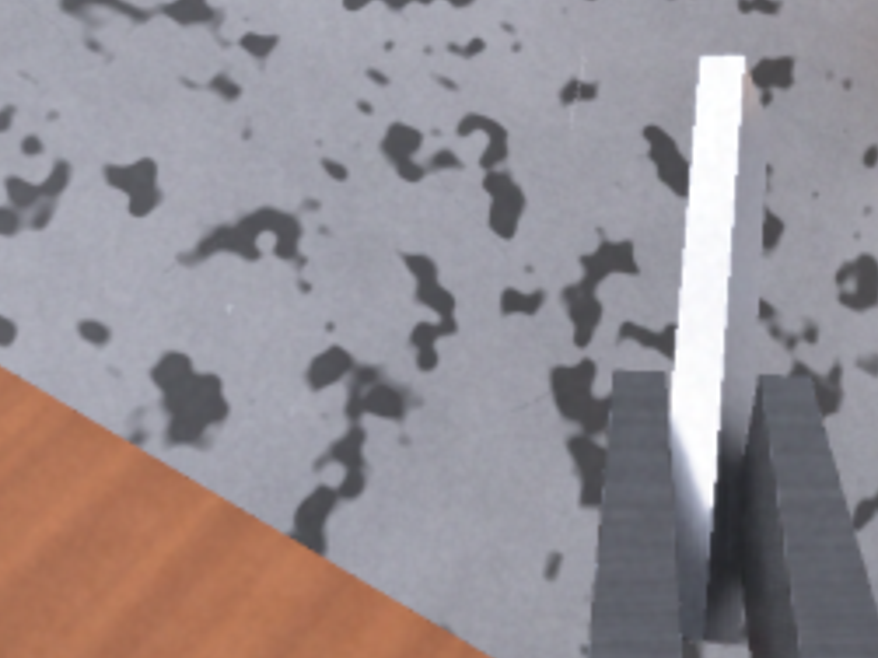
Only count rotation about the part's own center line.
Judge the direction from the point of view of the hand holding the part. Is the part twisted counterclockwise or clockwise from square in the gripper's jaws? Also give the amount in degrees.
Counterclockwise, 18.5 degrees

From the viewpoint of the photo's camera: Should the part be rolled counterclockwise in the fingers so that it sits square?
No
